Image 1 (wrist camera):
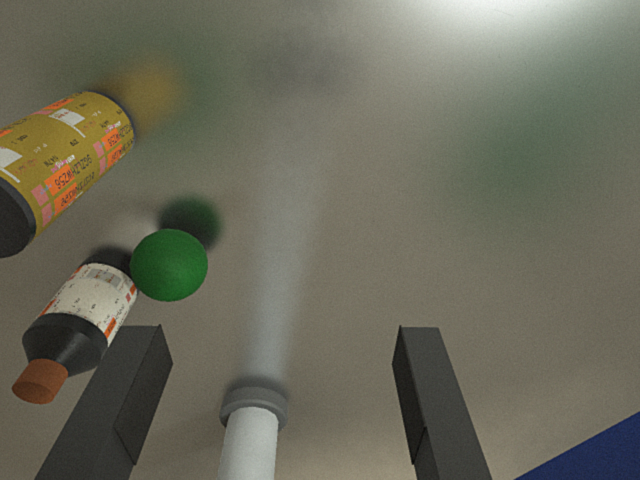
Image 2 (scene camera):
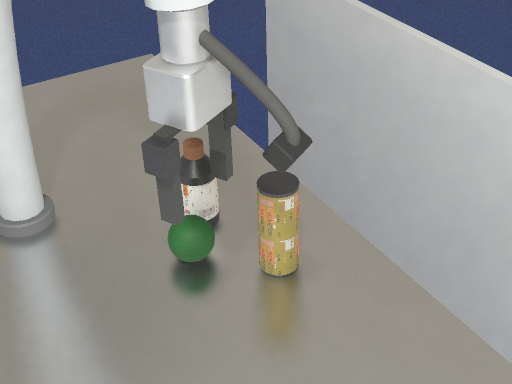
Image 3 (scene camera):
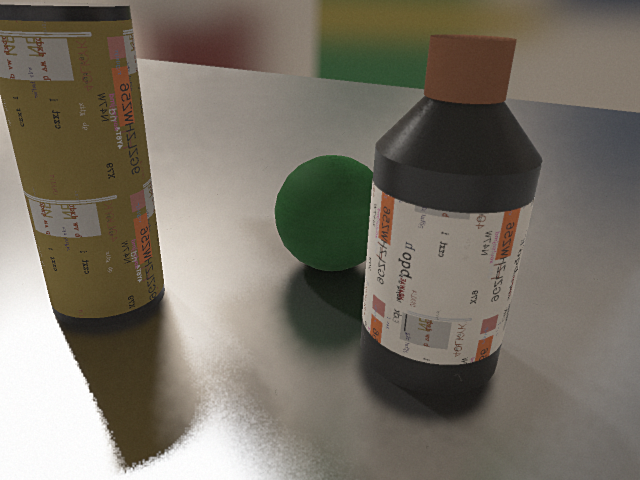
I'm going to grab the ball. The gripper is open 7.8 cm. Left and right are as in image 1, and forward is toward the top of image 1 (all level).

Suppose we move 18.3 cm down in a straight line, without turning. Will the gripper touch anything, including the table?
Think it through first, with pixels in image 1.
Path of the gripper's tip: (282, 344) to (299, 148)
Height above the table: 20.6 cm to 2.3 cm
Nothing is in the way.
Answer: No
